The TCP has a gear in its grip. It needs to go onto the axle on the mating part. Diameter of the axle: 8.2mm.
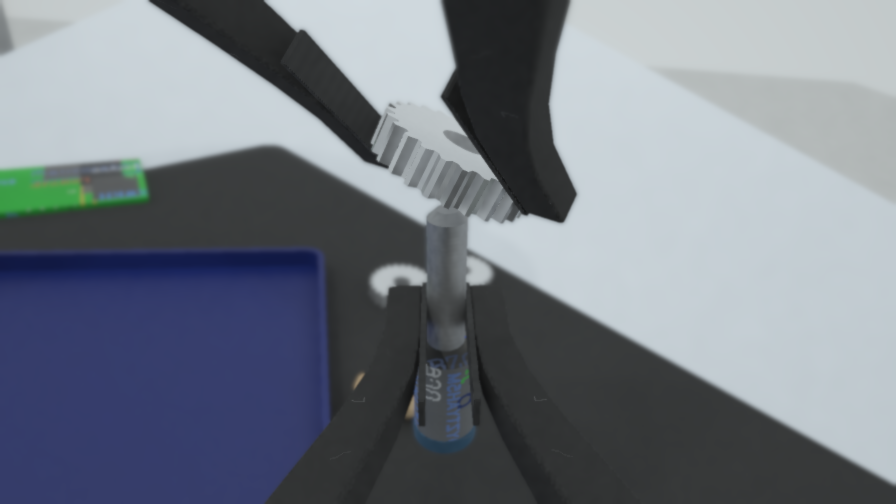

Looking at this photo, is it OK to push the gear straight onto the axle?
No. Swing the gear's back end 25° left and 3° towards the camera, pivoting on its leading end. Then guide it straight on.
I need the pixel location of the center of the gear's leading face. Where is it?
[448, 176]
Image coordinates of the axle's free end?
[447, 208]
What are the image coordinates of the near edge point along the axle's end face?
[447, 214]
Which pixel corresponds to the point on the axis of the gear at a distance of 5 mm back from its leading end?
[459, 152]
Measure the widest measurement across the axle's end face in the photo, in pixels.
24 px
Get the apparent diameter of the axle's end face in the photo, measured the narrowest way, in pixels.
10 px
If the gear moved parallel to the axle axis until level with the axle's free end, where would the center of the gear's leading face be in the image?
[447, 208]
